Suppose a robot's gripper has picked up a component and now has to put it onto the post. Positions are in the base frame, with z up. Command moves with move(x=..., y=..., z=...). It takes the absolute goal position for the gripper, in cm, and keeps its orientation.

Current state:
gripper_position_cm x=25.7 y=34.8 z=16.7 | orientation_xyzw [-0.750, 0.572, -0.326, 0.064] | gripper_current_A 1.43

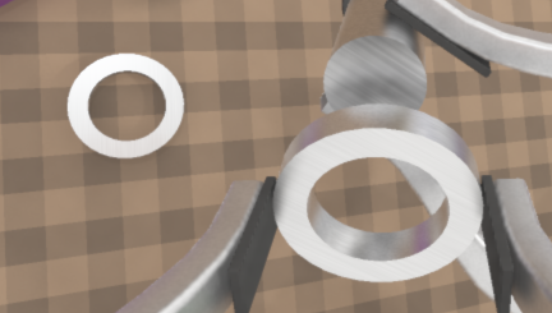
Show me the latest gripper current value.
1.43 A
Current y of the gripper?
34.8
